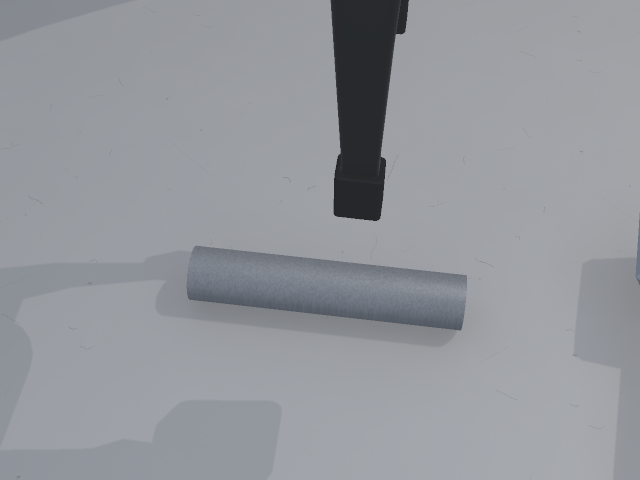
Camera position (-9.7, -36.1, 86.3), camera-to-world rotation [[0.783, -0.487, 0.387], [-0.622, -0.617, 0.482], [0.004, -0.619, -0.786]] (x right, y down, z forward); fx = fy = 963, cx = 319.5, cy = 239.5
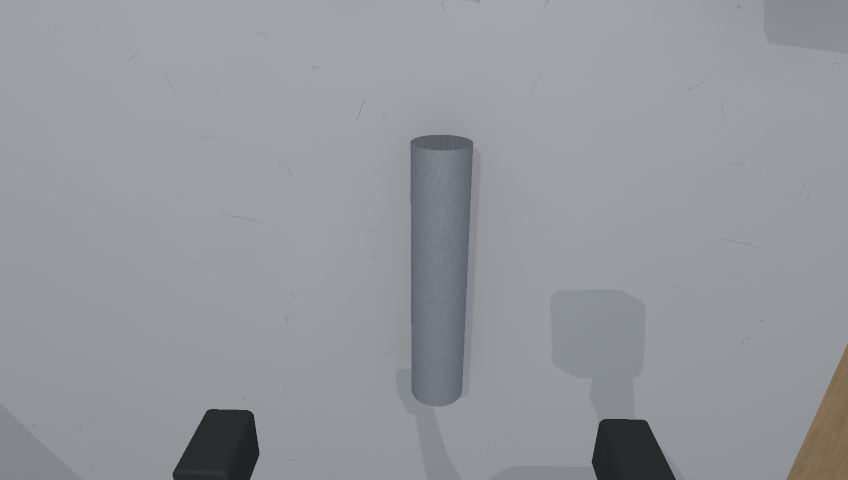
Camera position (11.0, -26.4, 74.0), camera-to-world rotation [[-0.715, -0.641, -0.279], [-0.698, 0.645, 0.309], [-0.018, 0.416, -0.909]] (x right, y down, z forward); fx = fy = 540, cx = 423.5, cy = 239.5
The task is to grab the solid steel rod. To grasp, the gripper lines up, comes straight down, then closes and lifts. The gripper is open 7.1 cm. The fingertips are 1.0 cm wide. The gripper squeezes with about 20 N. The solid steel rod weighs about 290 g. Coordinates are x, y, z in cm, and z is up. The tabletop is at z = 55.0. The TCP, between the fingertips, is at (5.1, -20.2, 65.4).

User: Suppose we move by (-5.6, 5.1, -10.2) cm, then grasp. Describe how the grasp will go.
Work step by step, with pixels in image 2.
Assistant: Open fingertips: (358, 392) and (519, 396)
Their height above the table: 0.3 cm
Way in: clear.
Between the pads: nothing. They close 0.5 cm to the side of it.
Answer: The fingers miss it, and close on air.

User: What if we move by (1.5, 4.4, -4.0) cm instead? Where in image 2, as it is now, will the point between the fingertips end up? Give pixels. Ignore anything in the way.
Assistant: (287, 387)

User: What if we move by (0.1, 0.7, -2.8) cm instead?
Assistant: (405, 369)

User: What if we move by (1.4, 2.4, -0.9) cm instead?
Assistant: (312, 430)

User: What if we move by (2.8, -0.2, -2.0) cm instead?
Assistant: (345, 301)

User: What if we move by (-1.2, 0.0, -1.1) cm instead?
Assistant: (463, 431)

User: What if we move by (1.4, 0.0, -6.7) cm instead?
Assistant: (397, 254)

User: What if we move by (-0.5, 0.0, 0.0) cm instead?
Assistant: (442, 450)
